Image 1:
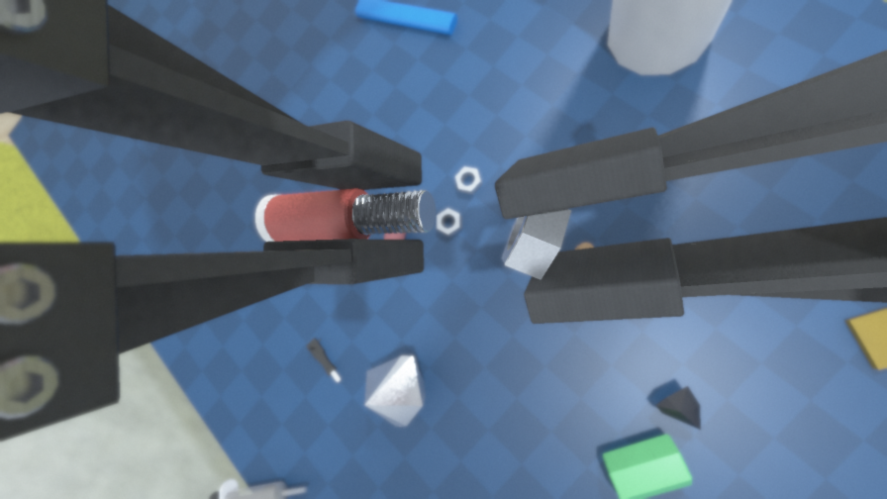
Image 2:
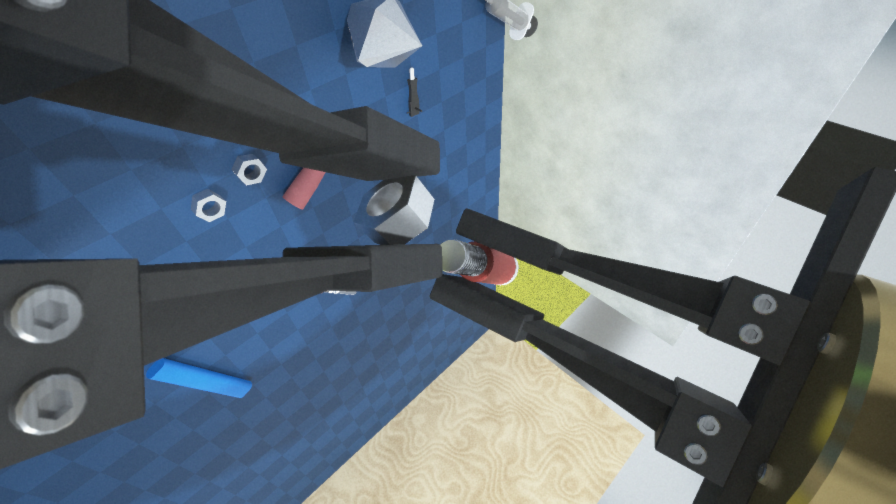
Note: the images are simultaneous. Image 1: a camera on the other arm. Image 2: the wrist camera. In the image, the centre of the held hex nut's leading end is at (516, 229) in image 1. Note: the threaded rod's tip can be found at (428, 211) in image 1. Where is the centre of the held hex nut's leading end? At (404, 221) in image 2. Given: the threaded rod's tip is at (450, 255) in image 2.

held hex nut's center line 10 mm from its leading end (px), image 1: (551, 243)
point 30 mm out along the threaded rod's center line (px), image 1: (538, 204)
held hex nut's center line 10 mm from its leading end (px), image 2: (384, 199)
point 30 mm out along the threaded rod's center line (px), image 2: (404, 245)
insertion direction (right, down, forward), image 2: [0.43, 0.11, 0.90]
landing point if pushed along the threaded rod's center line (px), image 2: (438, 233)
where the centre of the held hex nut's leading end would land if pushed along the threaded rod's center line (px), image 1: (439, 231)
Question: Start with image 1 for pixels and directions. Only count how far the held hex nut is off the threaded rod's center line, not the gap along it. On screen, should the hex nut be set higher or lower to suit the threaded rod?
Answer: higher
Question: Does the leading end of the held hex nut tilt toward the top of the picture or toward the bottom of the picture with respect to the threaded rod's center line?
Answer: up
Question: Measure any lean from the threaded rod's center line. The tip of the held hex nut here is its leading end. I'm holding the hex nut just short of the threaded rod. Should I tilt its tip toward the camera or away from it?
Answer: Away from the camera.
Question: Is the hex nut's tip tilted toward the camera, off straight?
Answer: Yes.
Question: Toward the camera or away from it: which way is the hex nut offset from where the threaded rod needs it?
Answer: Away
